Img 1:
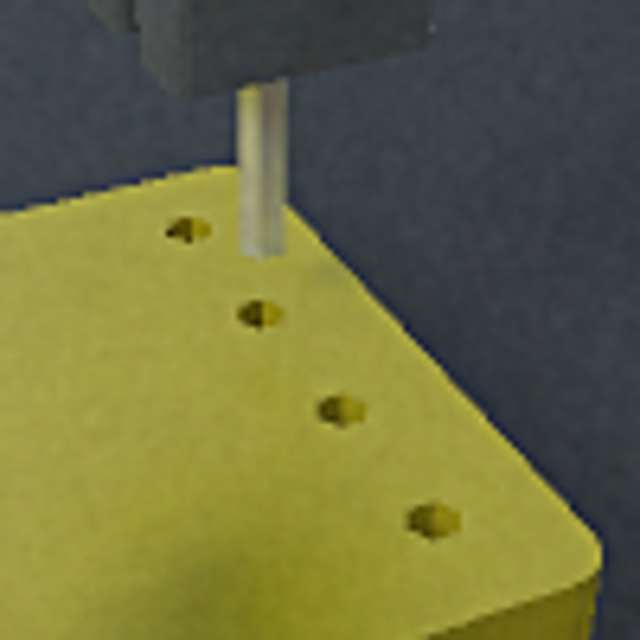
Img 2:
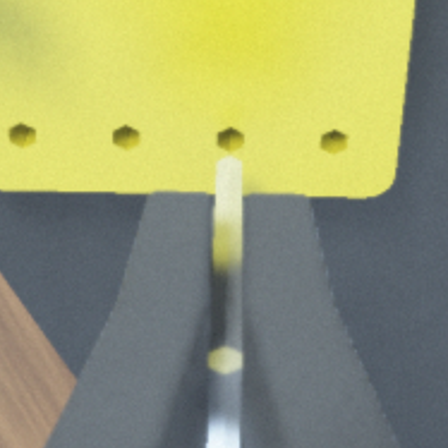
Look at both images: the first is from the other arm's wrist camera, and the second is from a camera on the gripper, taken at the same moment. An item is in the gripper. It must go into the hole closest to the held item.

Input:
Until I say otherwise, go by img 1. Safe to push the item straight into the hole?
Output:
Yes. It's lined up and straight, so push it straight in.

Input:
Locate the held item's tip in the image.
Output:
(262, 249)

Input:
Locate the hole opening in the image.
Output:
(260, 314)

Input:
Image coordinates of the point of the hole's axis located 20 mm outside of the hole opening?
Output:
(260, 114)

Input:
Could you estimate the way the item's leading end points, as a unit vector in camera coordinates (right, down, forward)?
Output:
[-0.02, 0.79, 0.62]

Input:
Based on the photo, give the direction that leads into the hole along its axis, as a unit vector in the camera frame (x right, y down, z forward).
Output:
[-0.02, 0.79, 0.62]

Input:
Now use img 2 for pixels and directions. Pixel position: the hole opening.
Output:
(230, 139)

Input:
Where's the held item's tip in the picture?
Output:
(229, 166)

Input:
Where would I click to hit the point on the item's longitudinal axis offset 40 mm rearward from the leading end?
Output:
(225, 366)

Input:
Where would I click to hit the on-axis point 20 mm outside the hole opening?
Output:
(228, 222)

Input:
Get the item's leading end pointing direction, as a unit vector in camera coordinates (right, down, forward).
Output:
[0.01, -0.50, 0.86]

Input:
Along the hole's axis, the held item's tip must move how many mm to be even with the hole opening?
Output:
6.7 mm

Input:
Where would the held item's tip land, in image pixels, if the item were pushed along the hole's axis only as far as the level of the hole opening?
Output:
(230, 140)

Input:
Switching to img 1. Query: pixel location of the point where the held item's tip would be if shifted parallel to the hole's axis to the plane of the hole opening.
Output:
(262, 313)
